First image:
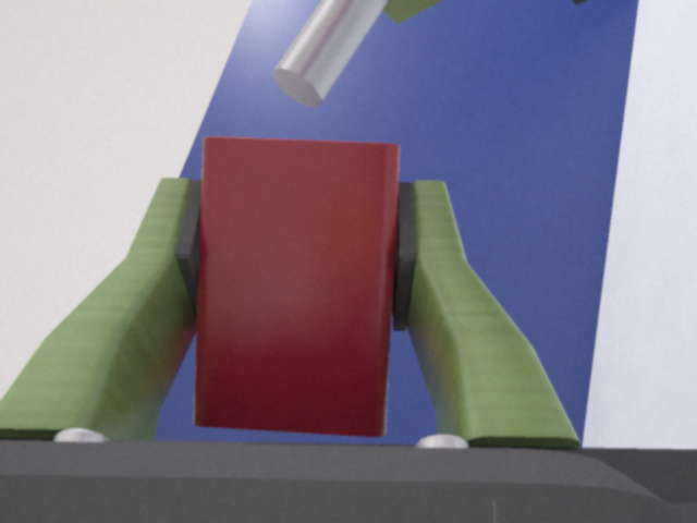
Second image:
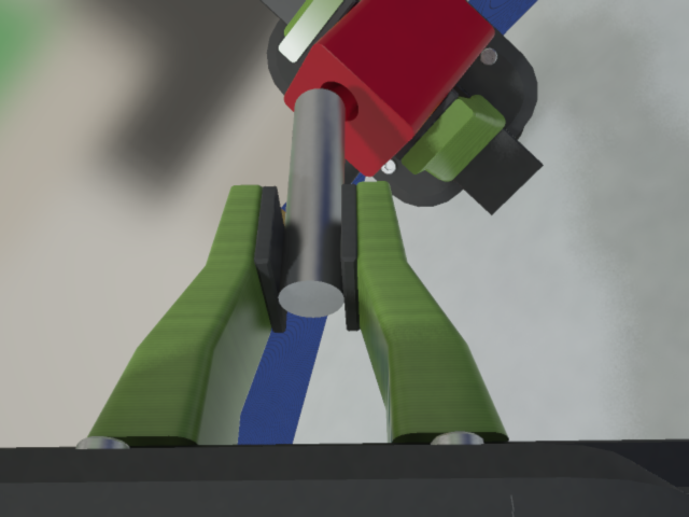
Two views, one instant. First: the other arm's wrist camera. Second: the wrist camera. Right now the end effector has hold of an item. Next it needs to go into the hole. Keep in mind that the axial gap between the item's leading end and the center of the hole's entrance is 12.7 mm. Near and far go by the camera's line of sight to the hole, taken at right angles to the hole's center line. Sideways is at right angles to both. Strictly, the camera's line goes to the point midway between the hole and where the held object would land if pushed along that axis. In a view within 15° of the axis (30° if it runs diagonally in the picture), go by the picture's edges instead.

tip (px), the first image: (297, 88)
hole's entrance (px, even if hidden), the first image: (292, 151)
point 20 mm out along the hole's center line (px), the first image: (297, 31)
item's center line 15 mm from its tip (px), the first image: (338, 26)
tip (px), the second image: (319, 109)
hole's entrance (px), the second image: (338, 101)
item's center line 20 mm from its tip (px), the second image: (316, 179)
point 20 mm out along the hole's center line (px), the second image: (288, 155)
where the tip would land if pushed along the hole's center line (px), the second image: (352, 75)
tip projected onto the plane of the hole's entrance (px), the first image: (294, 158)

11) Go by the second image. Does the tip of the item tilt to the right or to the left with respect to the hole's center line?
left

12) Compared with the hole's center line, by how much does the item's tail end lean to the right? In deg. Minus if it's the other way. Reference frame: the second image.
24.8

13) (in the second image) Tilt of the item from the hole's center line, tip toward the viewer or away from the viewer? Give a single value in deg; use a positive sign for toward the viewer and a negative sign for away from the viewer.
-21.0

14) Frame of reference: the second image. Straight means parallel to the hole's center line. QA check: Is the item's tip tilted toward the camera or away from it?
The tip is tilted 21.0° away from the camera.

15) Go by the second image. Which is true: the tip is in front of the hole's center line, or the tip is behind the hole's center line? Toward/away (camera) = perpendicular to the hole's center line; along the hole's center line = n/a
in front

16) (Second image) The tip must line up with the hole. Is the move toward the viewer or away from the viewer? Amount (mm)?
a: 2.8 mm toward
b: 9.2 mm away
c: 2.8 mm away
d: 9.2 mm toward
b

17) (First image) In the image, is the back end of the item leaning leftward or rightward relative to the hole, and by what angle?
Rightward, 28.8°

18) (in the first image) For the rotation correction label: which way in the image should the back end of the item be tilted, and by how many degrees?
Left, 28.8°

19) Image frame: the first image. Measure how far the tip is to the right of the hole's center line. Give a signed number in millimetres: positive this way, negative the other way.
0.4
